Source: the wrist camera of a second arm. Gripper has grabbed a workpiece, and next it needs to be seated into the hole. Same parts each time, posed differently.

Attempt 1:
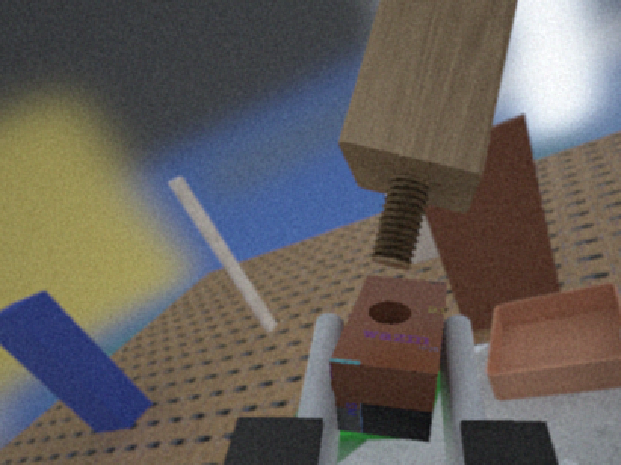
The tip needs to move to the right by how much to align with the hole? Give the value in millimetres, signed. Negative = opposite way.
0.3
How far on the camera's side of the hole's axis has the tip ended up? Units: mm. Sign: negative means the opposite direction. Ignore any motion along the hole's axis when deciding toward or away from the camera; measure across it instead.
2.3
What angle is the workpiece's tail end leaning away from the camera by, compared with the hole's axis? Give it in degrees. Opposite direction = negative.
32
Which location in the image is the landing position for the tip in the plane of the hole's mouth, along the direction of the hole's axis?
[388, 317]
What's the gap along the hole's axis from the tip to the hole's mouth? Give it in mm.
14.0 mm

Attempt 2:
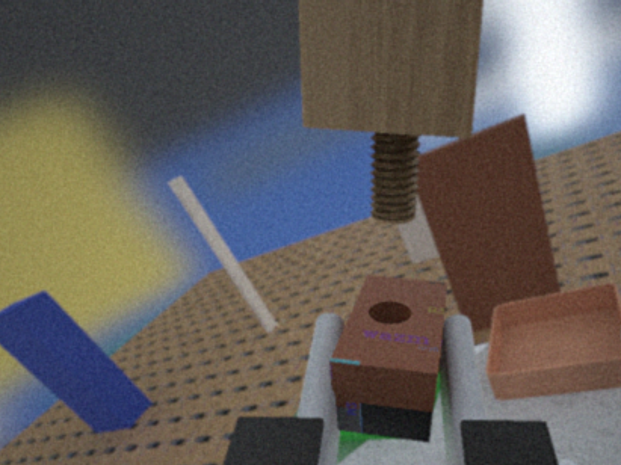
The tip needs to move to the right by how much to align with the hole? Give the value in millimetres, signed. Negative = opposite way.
0.0
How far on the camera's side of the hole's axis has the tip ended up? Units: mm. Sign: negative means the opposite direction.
0.0
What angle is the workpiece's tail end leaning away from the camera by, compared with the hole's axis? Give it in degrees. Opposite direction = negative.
0
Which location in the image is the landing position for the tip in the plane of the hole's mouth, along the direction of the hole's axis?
[390, 312]
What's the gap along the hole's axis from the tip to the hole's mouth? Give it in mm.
24.0 mm

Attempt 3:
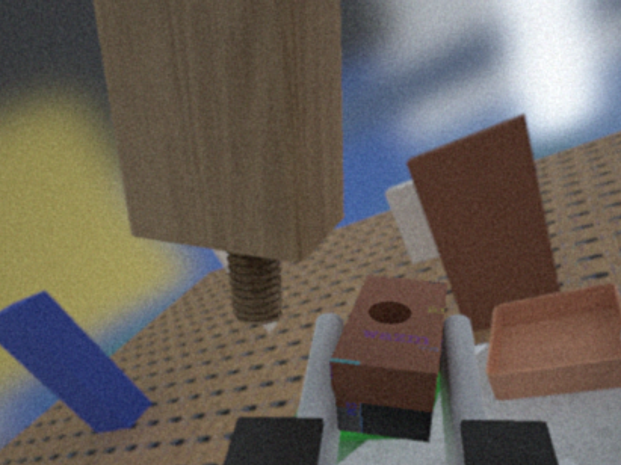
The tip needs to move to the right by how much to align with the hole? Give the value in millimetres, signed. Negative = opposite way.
29.5
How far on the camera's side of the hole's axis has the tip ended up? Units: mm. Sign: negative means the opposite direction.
12.4
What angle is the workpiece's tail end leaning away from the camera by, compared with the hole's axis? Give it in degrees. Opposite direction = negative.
3
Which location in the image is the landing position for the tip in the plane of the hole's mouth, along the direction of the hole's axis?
[264, 348]
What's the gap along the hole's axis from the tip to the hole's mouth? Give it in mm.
8.8 mm

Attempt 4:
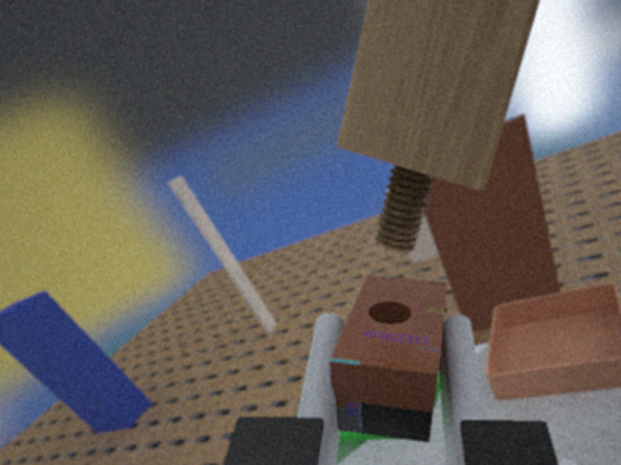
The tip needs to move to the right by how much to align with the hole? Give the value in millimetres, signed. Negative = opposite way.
-0.4
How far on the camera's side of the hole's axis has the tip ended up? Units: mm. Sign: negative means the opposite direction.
-3.4
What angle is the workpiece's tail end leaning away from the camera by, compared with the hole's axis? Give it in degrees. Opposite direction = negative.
5
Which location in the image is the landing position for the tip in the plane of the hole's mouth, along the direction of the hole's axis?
[392, 305]
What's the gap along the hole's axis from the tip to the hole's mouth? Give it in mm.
16.4 mm

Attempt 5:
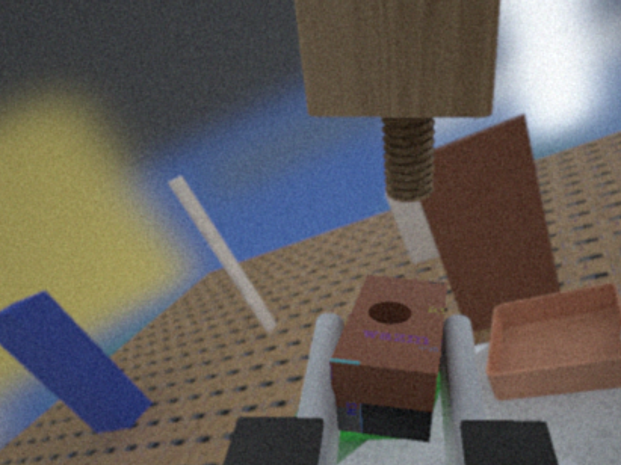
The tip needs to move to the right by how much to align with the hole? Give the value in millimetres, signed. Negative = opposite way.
-3.1
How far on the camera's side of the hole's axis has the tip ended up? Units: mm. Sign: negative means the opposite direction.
1.7
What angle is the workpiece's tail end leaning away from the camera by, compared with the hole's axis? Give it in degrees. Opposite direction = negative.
-10
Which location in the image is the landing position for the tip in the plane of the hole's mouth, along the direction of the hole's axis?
[402, 316]
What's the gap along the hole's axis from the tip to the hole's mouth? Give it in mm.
29.9 mm

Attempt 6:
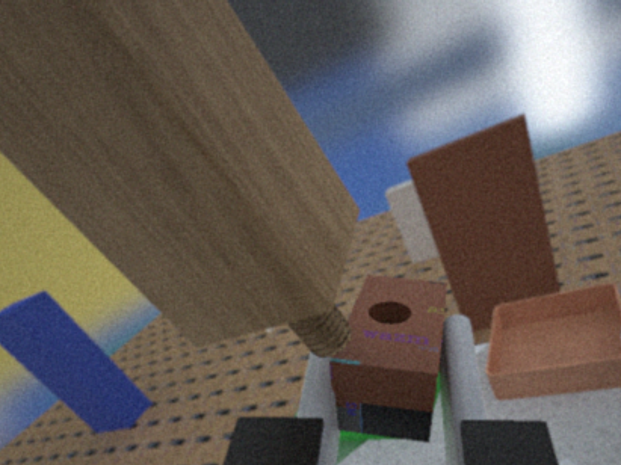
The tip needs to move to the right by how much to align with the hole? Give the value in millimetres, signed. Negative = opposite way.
13.2
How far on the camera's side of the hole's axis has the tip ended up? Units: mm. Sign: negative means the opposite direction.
18.2
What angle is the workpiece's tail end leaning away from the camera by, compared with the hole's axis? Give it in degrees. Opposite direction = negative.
-9
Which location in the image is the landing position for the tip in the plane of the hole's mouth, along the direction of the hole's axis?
[333, 356]
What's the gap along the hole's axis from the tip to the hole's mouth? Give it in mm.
4.3 mm

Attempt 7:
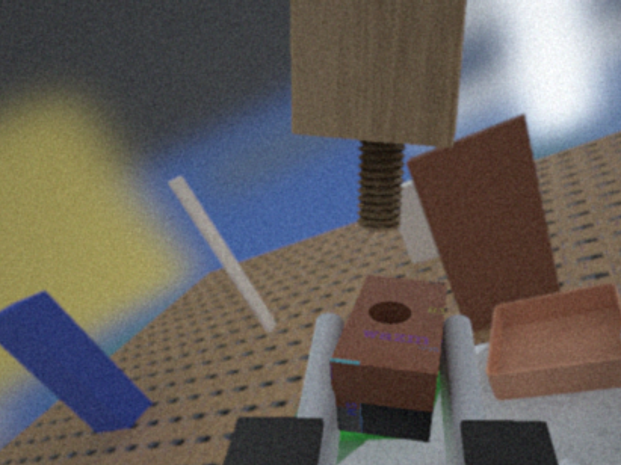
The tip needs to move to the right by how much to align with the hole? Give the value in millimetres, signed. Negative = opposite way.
3.1
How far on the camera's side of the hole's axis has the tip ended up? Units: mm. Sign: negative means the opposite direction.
-2.0
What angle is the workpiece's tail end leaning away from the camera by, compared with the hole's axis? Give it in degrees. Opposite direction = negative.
3
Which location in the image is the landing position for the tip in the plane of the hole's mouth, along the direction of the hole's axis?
[377, 307]
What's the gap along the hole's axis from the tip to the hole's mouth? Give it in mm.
21.4 mm

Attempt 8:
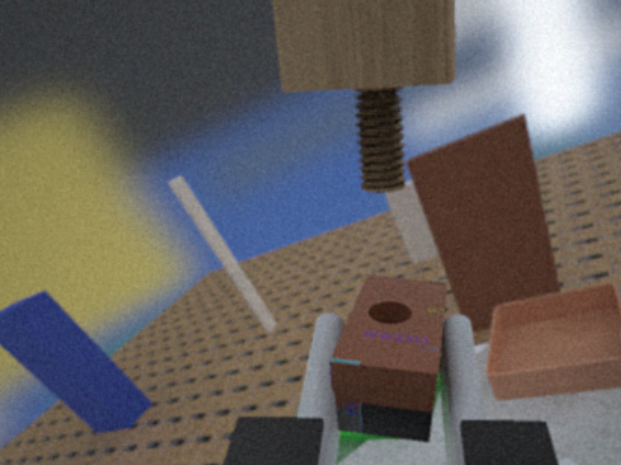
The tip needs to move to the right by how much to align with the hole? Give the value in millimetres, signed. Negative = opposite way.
2.2
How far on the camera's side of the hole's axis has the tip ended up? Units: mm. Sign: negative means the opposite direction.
-3.1
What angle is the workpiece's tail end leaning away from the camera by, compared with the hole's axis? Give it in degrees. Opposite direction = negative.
3
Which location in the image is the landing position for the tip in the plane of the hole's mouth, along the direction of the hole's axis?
[381, 305]
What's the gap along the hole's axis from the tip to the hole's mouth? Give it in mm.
29.2 mm
